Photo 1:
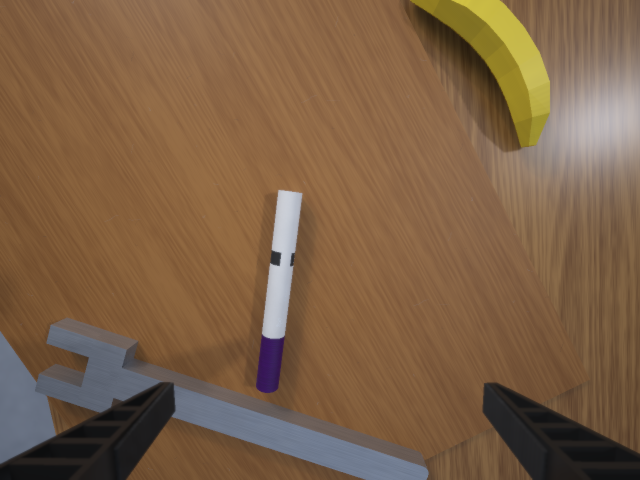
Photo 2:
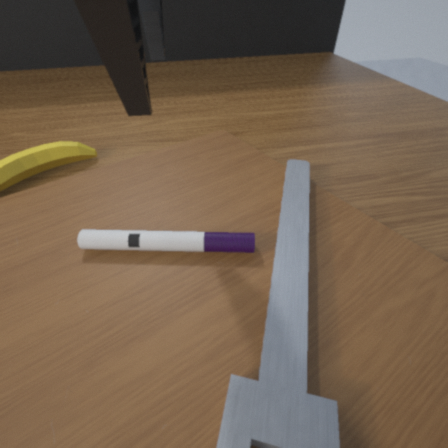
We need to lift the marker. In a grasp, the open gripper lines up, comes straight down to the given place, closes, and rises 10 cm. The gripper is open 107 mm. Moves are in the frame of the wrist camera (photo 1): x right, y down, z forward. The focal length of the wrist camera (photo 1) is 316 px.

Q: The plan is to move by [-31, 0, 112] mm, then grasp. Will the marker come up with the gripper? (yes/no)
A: yes

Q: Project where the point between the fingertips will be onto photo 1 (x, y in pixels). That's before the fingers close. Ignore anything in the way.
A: [279, 317]

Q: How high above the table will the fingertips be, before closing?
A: 8 mm

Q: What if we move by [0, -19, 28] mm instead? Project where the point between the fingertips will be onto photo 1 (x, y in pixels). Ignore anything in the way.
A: [325, 321]

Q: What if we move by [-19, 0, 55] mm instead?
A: [287, 344]
